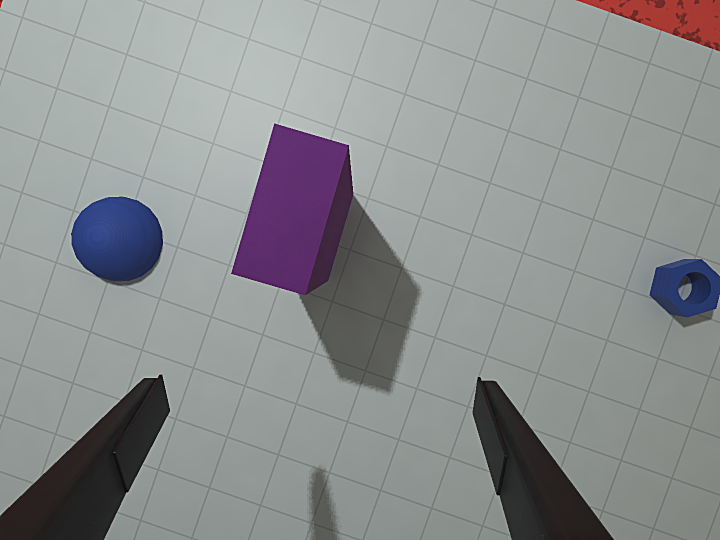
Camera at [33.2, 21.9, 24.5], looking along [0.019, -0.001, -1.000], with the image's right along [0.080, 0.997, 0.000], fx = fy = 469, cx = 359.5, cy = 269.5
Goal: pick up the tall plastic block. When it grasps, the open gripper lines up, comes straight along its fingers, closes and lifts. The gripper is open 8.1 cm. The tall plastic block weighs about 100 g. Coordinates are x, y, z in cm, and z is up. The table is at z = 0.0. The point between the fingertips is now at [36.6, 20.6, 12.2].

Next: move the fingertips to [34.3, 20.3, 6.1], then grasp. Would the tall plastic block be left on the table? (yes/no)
yes

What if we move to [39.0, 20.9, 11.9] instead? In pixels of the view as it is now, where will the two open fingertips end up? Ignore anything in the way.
[192, 478] and [493, 480]

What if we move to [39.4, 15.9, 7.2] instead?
[104, 440] and [322, 442]
